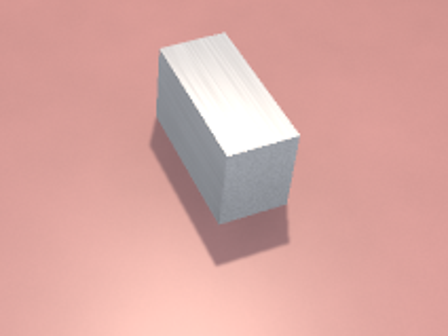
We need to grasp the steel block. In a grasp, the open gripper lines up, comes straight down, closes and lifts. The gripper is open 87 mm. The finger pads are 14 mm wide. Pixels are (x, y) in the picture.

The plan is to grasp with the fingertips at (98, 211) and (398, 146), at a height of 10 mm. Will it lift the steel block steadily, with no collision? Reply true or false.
true
